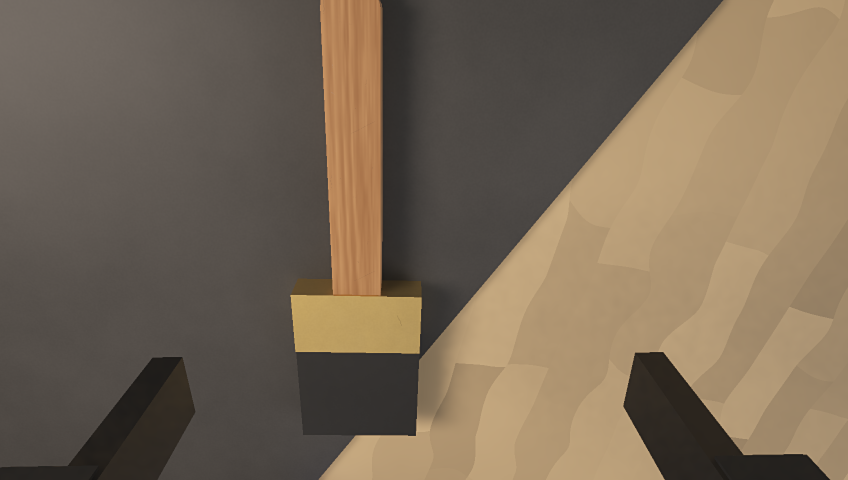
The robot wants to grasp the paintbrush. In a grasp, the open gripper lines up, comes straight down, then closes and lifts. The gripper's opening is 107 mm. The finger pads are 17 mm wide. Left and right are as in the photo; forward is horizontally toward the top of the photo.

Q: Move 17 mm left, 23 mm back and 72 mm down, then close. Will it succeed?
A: Yes.
